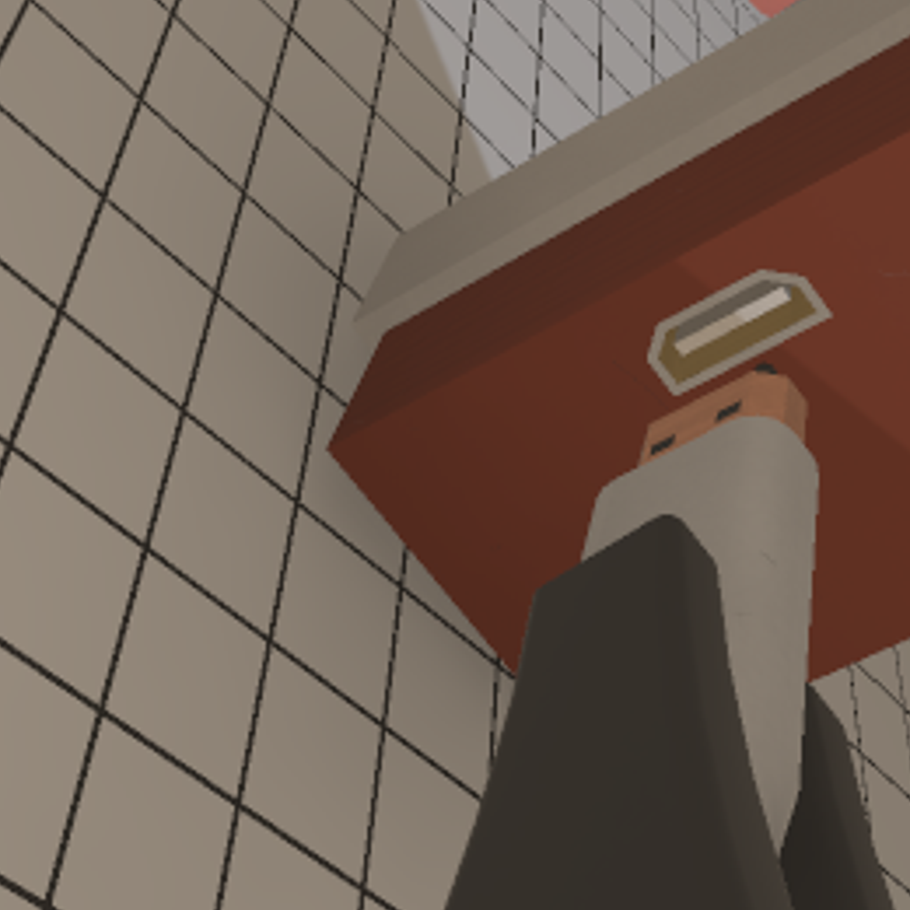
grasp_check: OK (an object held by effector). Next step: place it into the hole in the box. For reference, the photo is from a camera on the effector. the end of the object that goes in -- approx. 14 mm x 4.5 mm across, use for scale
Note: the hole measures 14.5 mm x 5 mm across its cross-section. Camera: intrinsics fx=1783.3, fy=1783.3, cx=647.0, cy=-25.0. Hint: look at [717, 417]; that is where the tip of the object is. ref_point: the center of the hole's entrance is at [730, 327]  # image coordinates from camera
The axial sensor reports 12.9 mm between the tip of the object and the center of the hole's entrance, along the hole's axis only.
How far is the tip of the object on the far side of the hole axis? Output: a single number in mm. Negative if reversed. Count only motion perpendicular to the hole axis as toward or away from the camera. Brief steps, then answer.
Tip at [717, 417], hole at [730, 327]
Gap along the axis ≈ 12.9 mm
Pushed straight in, it lands at [731, 328]
Its miss has a component of 1.5 px further from the camera
Scale that way ≈ 10.02 px/mm
Offset = 1.5 / 10.02 = 0.1 mm
Final answer: 0.1
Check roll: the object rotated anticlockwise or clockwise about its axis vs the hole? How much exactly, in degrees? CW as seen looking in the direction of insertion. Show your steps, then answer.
Across its tip, its midline runs from [645, 453] to [791, 379]
Matched to the hole, that would run from [645, 453] to [791, 379]
So it's rolled about 0°
Final answer: 0 deg
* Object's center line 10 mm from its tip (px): [704, 497]
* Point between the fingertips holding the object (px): [690, 657]
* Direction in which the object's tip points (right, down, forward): [0.13, -0.36, 0.92]
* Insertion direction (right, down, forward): [0.13, -0.36, 0.92]
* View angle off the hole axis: 33 deg
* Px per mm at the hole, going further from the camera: 10.0
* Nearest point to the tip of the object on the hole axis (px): [715, 415]
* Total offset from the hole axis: 0.2 mm
